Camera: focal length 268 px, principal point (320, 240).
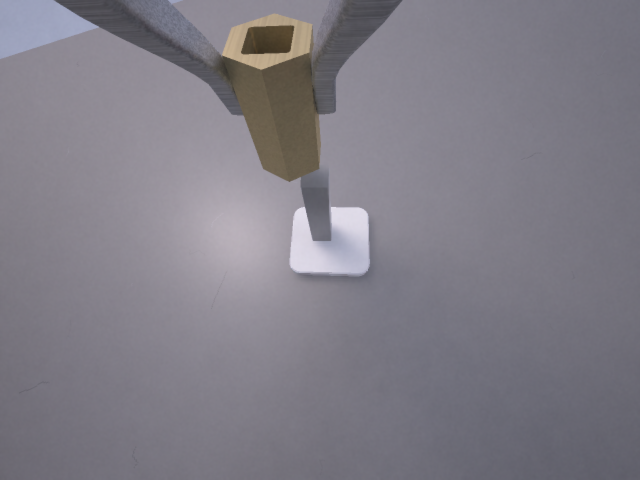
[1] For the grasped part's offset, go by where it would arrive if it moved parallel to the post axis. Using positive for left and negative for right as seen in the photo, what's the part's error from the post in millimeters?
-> +8 mm
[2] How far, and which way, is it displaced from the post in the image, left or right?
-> 8 mm left
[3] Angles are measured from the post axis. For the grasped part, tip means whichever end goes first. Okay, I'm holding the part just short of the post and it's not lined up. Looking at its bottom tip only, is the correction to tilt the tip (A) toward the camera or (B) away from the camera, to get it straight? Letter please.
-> B
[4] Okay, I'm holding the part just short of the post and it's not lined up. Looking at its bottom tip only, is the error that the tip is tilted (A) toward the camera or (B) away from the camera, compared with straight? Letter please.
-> A
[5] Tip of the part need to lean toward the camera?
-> No
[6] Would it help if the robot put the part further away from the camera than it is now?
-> No
